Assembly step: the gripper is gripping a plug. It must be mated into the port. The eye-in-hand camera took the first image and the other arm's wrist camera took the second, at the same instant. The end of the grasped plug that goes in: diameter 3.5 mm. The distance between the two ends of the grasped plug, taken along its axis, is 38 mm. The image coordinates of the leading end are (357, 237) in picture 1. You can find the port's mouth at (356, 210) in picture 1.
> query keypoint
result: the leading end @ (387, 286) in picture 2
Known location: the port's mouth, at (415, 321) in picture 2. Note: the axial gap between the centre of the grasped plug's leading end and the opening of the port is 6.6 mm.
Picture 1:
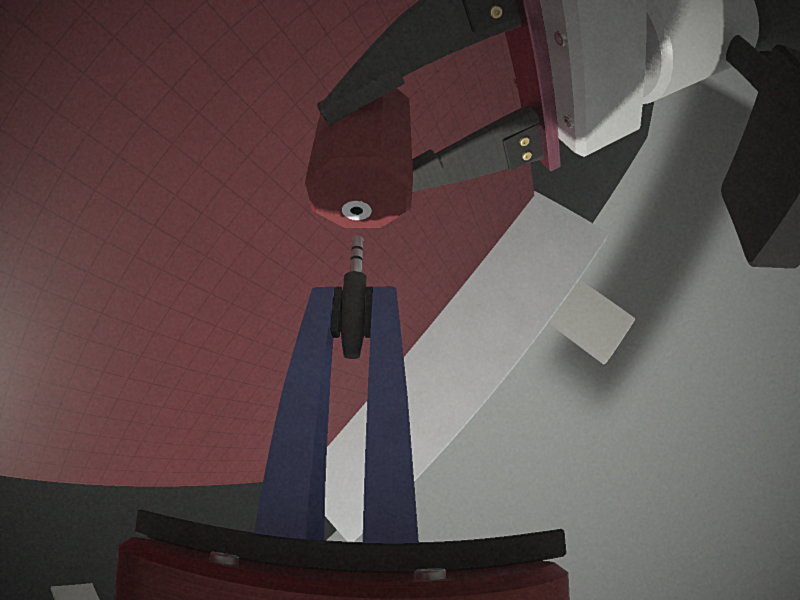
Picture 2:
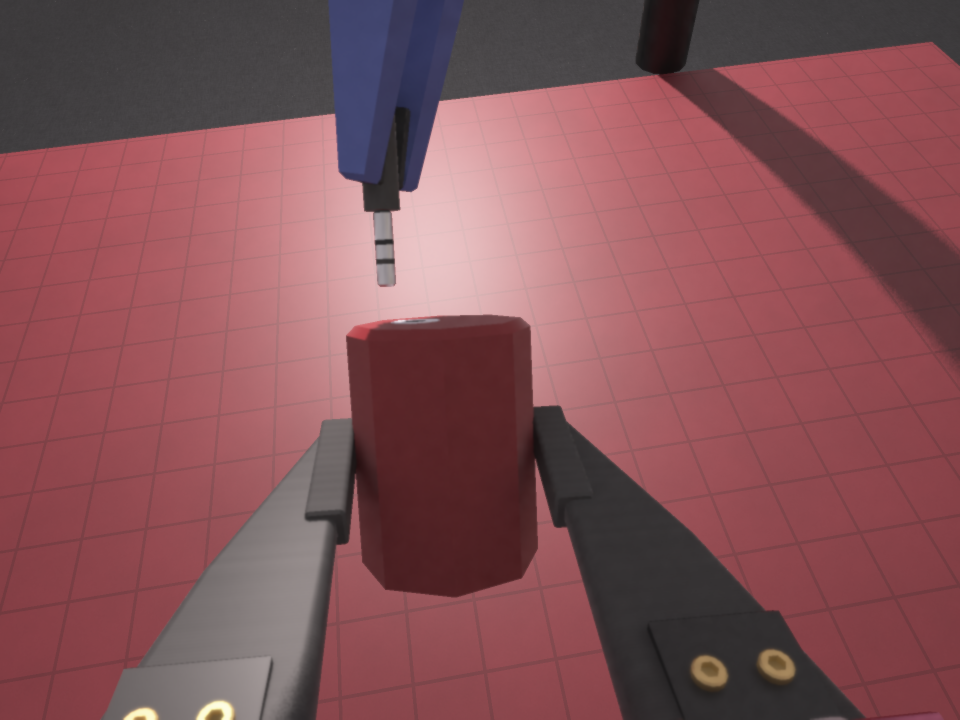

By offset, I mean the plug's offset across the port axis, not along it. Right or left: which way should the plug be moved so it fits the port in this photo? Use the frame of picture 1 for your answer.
left
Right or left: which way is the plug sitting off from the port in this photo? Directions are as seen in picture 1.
right
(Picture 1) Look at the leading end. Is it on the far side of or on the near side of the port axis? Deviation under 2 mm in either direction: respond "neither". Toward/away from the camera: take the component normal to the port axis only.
far side
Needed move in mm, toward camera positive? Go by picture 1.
5.1 mm
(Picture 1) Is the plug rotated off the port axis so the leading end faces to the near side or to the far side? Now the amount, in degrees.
0.0 deg
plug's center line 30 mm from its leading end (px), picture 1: (352, 328)
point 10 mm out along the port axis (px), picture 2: (412, 267)
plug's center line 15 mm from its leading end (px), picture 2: (381, 204)
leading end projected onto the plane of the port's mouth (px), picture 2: (389, 322)
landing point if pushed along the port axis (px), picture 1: (358, 221)
